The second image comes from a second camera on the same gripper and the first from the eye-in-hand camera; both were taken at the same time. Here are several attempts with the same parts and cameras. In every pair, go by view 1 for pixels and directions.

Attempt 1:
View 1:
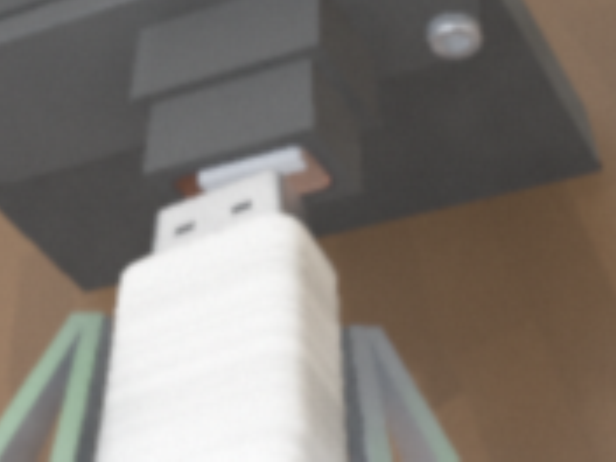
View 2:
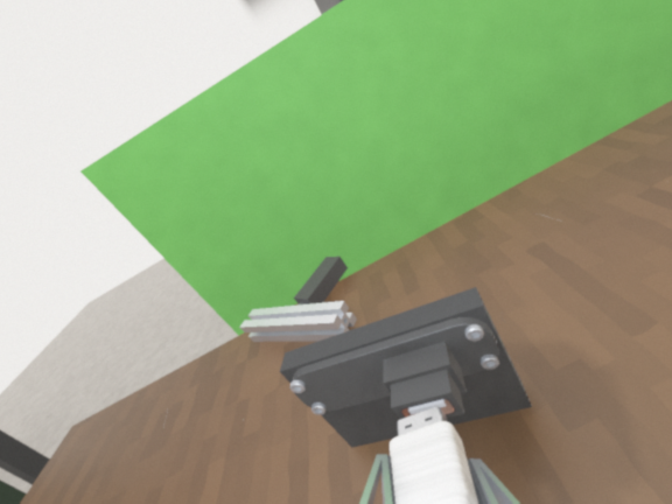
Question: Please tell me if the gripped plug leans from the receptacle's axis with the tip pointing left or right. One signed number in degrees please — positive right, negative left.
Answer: 0

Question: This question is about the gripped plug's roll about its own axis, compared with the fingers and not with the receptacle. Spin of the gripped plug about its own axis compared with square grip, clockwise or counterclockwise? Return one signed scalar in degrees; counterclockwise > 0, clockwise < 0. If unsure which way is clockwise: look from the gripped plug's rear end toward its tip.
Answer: 30

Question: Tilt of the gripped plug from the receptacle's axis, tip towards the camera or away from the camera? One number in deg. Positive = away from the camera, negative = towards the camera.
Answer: 11

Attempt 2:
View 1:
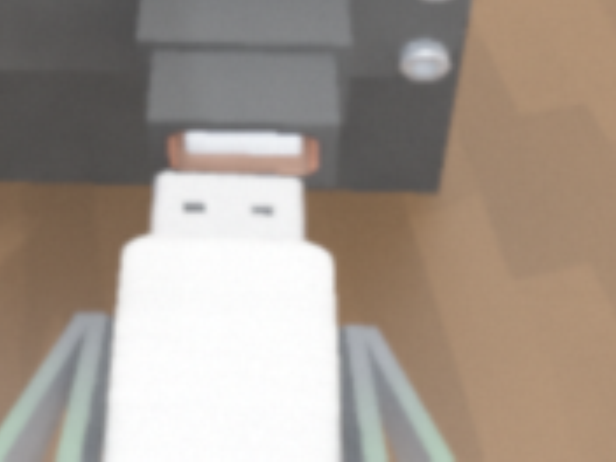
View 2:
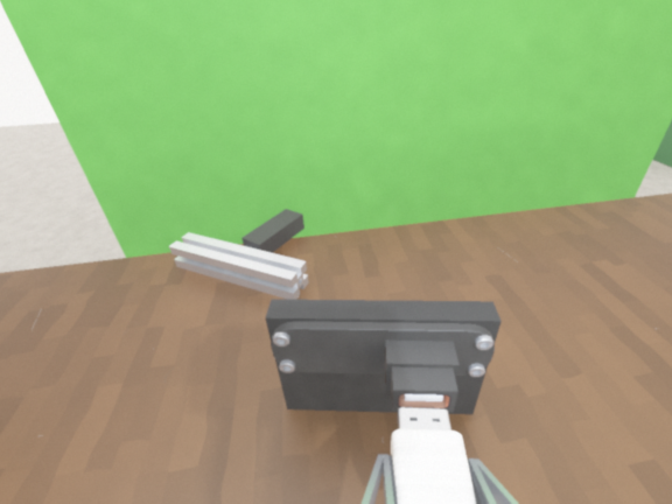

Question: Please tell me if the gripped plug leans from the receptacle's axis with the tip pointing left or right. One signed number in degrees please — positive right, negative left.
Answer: 0

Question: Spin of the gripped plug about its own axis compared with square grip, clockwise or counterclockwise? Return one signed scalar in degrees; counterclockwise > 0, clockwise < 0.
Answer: 0

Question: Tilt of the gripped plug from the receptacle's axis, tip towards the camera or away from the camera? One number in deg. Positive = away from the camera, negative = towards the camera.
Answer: 0
